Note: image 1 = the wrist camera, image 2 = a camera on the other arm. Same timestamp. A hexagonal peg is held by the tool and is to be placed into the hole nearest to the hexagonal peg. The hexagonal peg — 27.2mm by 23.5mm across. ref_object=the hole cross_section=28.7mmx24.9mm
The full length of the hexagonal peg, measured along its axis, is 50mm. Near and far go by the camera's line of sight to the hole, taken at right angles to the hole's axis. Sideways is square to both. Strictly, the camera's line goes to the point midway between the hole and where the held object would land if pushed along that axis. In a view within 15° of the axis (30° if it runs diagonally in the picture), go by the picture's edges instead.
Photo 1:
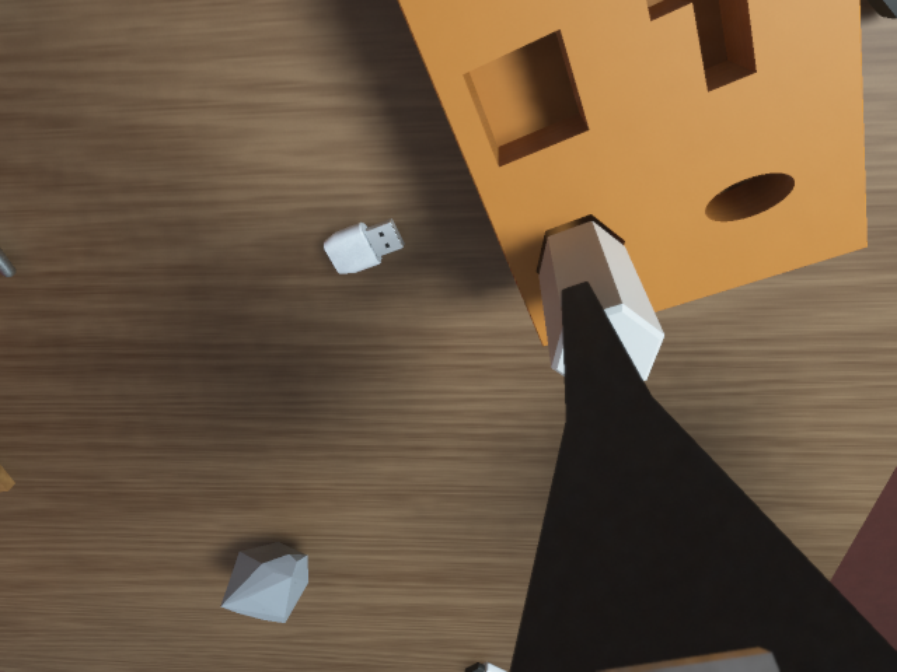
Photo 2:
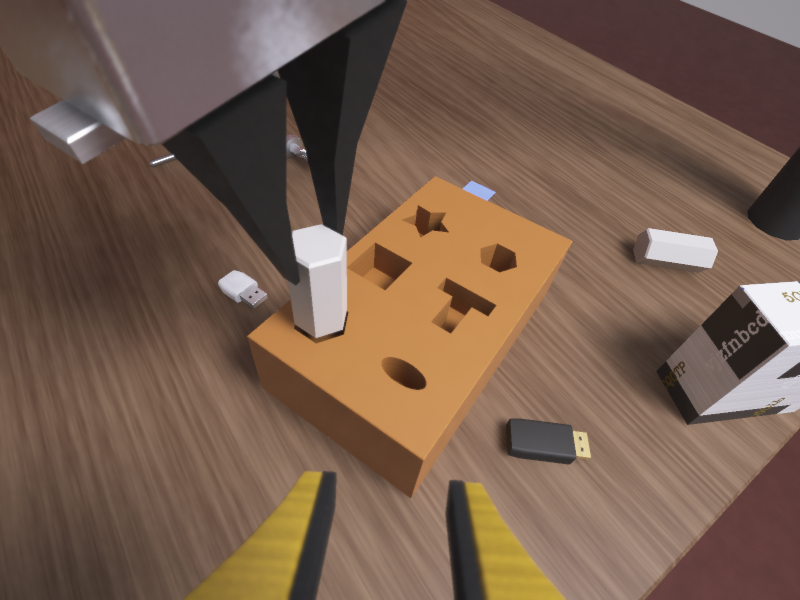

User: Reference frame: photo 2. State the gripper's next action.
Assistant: It's lined up and straight, so push it straight in.
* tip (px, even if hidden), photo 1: (580,260)
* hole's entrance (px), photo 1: (579,256)
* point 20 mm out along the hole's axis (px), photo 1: (588,288)
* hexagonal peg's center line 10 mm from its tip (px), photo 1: (584,275)
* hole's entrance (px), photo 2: (321,320)
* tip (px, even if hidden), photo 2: (321,317)
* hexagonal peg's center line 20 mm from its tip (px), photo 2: (319,290)
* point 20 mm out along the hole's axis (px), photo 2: (319,294)
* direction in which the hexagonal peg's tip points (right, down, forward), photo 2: [-0.08, 0.64, 0.76]
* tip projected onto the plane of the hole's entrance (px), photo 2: (321,320)
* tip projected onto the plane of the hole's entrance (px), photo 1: (579,256)
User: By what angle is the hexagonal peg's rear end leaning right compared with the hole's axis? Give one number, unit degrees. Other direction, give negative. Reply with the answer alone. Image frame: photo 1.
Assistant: 0
